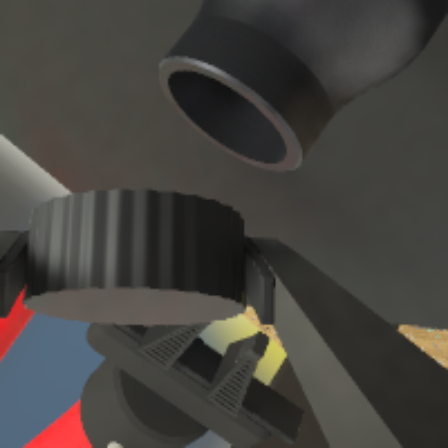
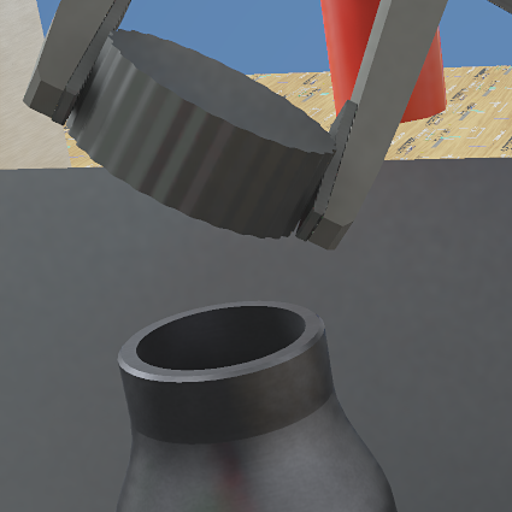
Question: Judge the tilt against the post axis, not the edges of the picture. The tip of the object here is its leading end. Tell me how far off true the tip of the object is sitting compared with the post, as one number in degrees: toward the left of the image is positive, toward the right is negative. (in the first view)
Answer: 34°
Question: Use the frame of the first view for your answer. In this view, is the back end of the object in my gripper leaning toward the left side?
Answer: No
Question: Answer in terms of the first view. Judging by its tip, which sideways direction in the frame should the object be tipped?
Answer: Right
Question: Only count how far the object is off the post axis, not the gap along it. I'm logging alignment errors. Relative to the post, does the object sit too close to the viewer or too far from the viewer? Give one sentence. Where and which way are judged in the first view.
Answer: It sits too close to the viewer.
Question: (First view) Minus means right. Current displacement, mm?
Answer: 2 mm
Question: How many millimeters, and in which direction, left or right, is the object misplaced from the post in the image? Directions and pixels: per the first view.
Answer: 2 mm, left
